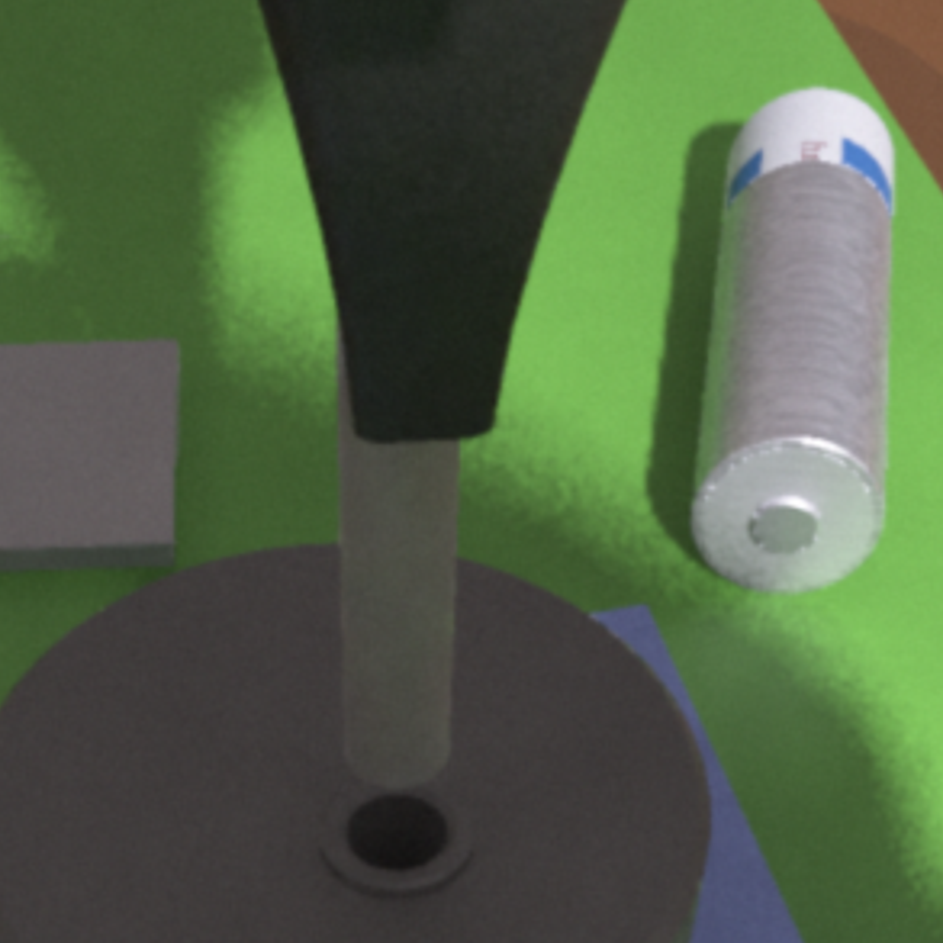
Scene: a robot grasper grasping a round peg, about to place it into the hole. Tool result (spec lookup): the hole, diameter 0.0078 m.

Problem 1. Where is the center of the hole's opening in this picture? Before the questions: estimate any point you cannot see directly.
(397, 826)
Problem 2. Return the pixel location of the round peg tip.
(396, 750)
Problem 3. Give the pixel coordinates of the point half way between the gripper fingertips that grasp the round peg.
(414, 377)
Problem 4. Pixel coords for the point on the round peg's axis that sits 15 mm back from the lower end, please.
(397, 587)
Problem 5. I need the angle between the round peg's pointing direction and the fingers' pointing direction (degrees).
0.0
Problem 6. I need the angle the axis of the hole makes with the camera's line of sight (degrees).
42.7
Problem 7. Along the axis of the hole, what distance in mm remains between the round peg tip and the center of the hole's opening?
8.0 mm
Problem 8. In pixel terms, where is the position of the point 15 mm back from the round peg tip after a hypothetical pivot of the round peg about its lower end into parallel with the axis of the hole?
(397, 587)
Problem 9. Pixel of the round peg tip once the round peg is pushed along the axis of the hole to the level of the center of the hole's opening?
(395, 826)
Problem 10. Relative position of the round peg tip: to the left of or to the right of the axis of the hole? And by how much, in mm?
0.1 mm left
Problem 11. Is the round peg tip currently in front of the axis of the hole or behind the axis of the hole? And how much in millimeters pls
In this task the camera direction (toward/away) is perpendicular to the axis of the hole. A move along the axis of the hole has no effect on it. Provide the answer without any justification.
0.0 mm
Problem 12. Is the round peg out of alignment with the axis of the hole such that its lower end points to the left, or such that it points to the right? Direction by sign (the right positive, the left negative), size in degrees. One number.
-0.1
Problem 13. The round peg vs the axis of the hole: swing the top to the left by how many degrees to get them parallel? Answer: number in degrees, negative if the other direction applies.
0.1
